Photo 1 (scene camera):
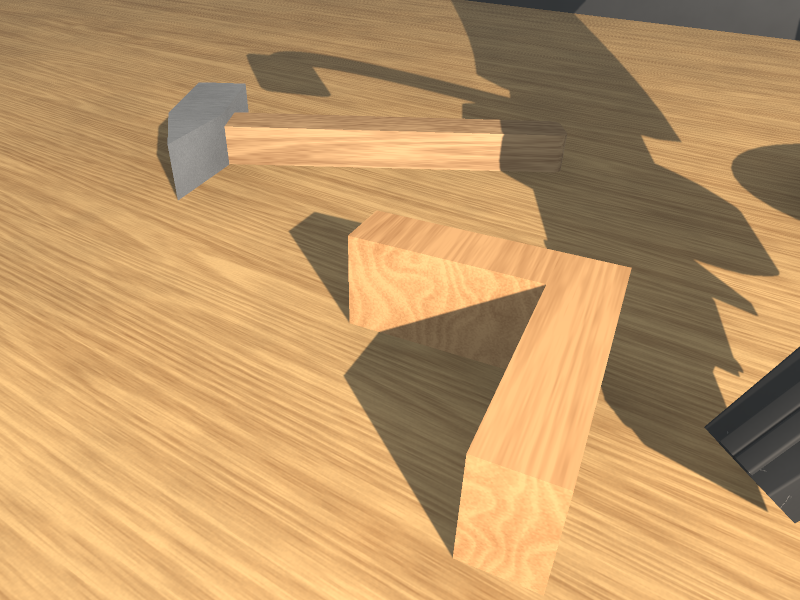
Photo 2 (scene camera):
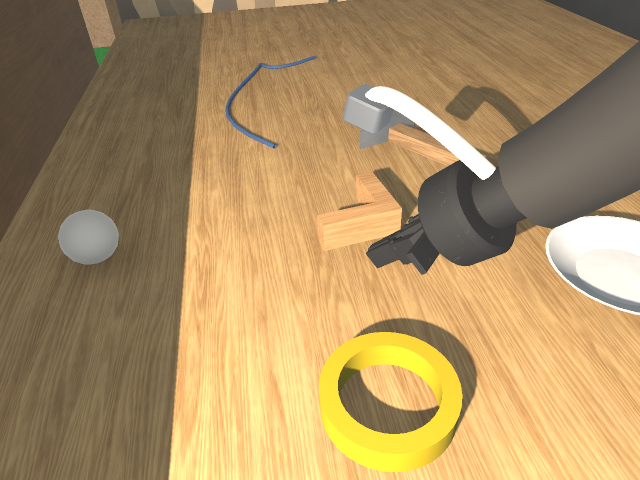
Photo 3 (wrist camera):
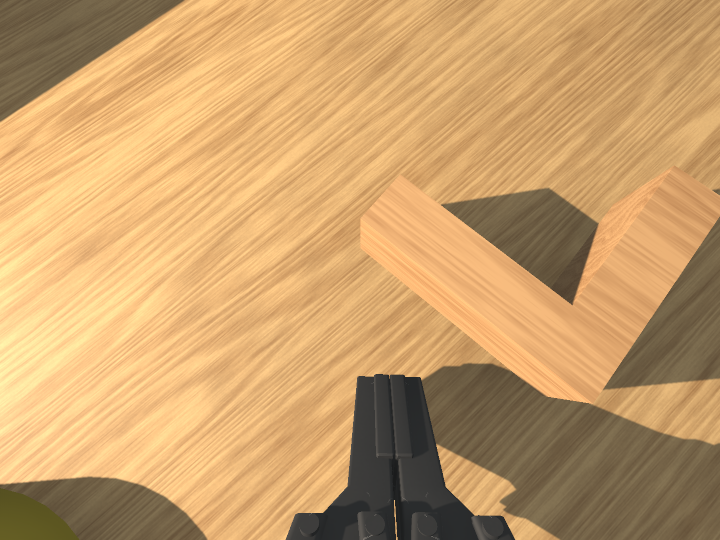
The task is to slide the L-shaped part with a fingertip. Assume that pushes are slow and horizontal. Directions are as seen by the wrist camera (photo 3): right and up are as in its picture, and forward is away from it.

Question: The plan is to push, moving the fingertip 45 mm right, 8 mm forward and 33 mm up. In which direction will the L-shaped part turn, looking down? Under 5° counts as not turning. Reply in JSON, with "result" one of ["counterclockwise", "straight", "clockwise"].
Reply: {"result": "straight"}
